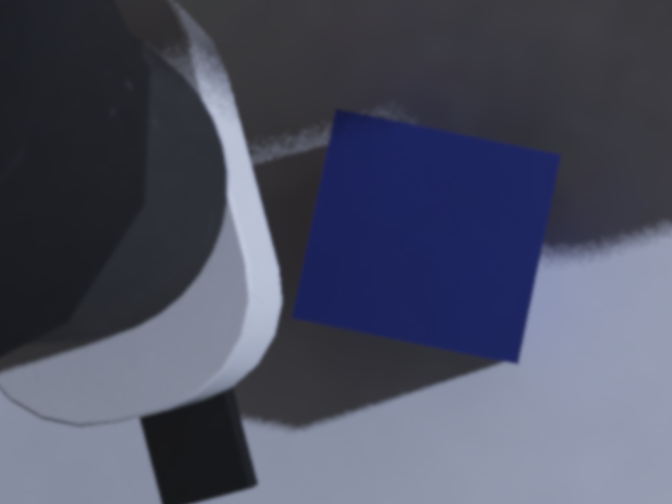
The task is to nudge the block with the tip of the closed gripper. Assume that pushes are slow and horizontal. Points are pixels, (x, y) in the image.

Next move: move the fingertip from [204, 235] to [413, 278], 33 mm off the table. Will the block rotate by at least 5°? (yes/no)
yes

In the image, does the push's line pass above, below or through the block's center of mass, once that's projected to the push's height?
Below it

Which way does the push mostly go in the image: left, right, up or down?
right
